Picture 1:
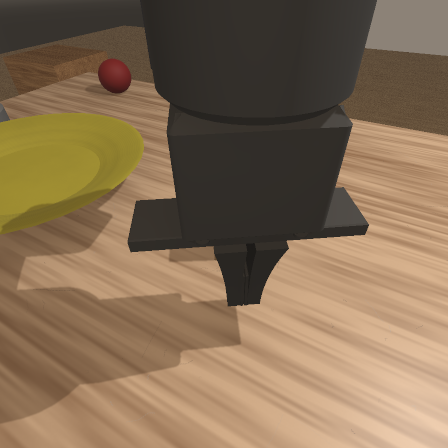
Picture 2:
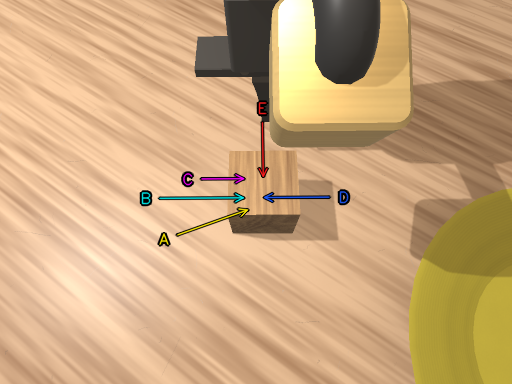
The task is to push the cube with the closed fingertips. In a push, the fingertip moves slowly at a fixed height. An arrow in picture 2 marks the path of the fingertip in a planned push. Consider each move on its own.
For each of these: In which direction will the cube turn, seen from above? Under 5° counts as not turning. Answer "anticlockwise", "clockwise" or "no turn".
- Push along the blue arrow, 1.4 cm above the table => no turn
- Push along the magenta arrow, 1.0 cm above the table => clockwise
